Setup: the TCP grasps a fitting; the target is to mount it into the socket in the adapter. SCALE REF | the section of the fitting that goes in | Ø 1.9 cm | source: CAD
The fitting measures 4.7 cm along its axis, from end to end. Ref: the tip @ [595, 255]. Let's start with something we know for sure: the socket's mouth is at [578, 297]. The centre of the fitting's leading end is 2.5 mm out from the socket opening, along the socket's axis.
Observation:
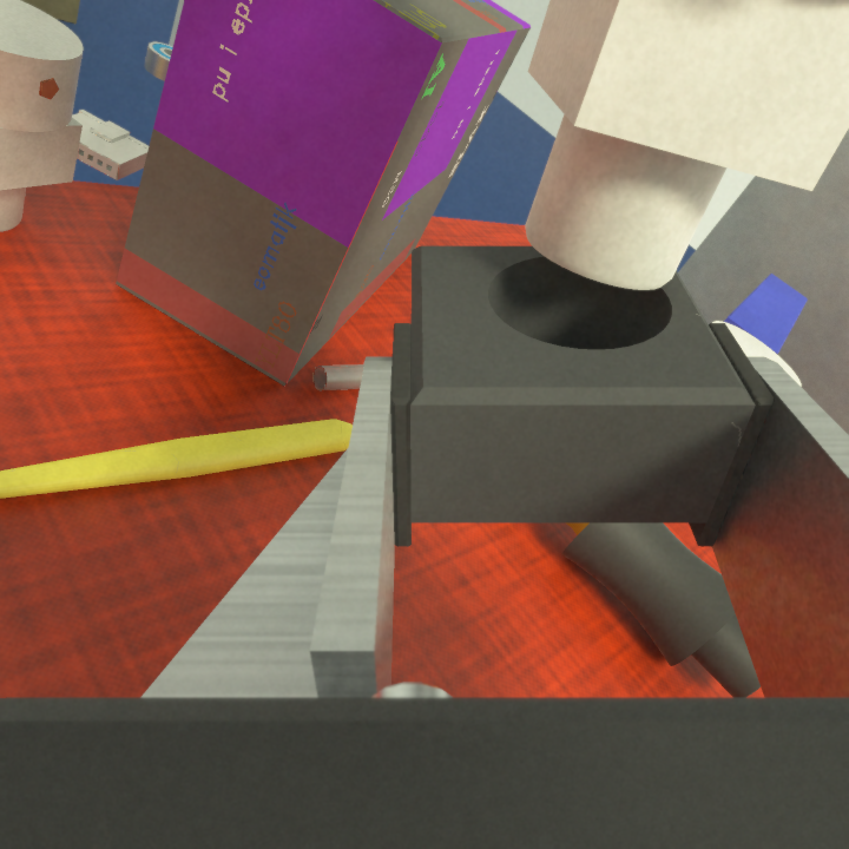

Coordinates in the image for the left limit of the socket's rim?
[489, 285]
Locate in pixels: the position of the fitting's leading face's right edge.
[665, 279]
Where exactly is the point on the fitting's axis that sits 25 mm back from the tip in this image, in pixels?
[689, 32]
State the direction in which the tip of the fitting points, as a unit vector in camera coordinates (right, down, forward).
[-0.24, 0.79, 0.56]
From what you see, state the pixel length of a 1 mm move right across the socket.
8.5
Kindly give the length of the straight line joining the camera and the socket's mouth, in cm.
8.6 cm
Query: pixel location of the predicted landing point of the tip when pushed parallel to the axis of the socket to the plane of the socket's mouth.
[592, 272]
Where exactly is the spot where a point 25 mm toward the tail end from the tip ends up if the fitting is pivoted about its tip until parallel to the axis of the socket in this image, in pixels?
[637, 28]
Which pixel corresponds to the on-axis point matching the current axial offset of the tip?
[581, 279]
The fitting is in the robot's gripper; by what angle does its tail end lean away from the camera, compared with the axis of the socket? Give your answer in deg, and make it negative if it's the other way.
+9.1
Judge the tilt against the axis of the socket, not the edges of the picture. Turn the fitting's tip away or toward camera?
away
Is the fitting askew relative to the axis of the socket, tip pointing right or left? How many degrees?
Left, 12.2°
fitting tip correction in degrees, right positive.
12.2
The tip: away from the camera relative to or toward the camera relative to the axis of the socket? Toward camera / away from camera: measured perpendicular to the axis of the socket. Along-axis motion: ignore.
Away
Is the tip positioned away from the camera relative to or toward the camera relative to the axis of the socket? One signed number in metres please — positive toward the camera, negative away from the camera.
-0.0066
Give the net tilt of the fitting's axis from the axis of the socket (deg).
15.2°
